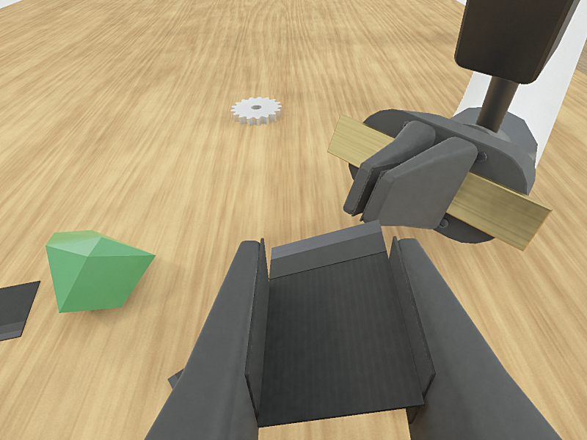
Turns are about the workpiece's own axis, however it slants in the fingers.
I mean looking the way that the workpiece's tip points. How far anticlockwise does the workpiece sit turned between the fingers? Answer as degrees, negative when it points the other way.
+19
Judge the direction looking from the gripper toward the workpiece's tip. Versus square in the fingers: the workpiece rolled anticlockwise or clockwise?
anticlockwise
